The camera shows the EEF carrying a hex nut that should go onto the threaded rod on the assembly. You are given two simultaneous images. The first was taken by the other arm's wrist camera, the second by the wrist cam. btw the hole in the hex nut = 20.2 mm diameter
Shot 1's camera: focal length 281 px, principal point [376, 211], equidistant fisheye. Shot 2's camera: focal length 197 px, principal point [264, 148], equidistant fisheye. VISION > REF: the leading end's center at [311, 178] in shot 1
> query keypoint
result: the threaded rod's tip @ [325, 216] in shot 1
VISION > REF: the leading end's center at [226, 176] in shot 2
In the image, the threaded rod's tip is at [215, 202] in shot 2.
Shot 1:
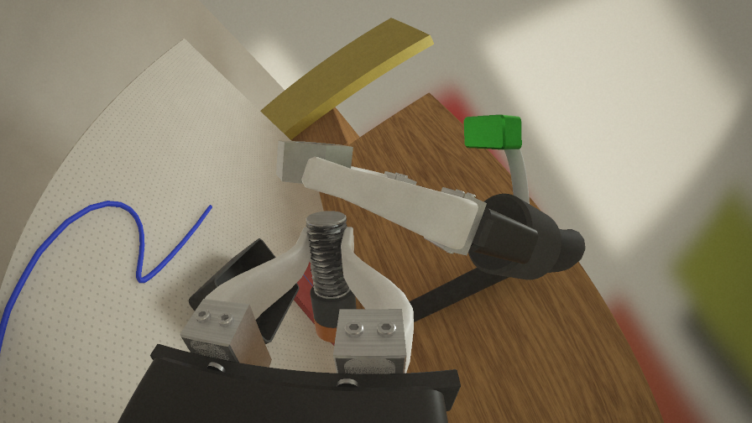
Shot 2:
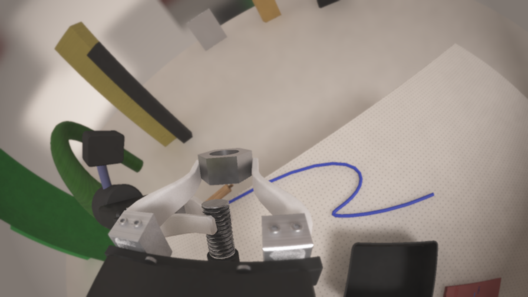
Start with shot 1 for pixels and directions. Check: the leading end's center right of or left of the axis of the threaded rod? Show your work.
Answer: Leading end at [311, 178], threaded rod at [325, 216]
Gap along the axis ≈ 17.0 mm
Pushed straight on, it lands at [314, 212]
Its miss has a component of 11.3 px left
Scale that way ≈ 2.06 px/mm
Offset = 11.3 / 2.06 = 5.5 mm
So: Left

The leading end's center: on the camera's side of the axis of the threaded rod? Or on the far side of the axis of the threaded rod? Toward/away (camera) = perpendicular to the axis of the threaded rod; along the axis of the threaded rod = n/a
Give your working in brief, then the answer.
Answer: Shot 1: leading end at [311, 178], threaded rod at [325, 216]
Shot 2: leading end at [226, 176], threaded rod at [215, 202]
Let g be the gap along the axis, d the offset away from shot 1's camera, and s the offset to the right in shot 1
s ≈ -5.5 mm
In shot 1 it looks 18.8 mm out along the axis: 0.95 g + 0.32 d + 0.01 s = 18.8
In shot 2 it looks 10.1 mm across the axis (right is positive): 0.89 d - 0.46 s = 10.1
Solving: g = 17.0 mm, d = 8.5 mm
So: Far side

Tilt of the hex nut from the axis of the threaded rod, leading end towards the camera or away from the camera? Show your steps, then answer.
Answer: If it were straight, the hex nut would be seen about 79° from end-on
It's seen about 81° from end-on
Its rear end leans 81 - 79 = 2° away from the camera, so its leading end points towards the camera
So: Towards
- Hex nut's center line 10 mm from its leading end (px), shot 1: [313, 157]
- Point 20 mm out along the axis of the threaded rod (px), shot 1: [323, 174]
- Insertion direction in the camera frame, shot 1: [0.01, 0.95, 0.31]
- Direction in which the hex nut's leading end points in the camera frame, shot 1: [-0.11, 0.96, 0.25]
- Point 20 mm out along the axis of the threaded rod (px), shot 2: [211, 174]
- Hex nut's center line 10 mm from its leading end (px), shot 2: [225, 162]
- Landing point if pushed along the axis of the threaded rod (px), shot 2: [229, 200]

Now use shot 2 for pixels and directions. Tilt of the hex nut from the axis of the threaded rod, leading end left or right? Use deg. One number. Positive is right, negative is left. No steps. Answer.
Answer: 2

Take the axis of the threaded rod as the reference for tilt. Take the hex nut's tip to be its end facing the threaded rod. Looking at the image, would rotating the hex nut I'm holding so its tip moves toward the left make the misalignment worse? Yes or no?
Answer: No
